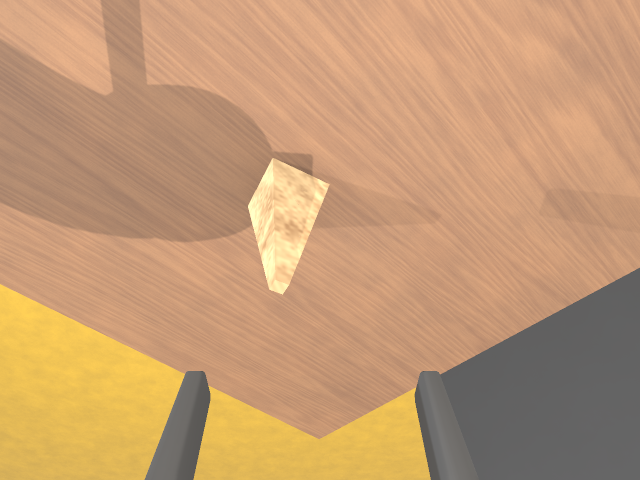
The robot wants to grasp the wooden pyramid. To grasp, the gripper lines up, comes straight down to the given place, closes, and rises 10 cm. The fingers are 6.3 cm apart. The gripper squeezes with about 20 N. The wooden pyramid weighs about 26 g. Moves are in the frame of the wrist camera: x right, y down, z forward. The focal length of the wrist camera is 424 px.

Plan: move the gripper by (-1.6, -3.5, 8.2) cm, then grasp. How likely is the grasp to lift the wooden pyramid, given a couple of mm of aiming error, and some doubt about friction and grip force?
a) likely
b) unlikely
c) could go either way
a

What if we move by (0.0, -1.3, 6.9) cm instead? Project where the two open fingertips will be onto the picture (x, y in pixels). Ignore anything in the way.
(247, 304) and (383, 304)

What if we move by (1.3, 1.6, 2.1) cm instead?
(260, 411) and (440, 410)

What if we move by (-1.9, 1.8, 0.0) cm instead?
(144, 442) and (354, 442)
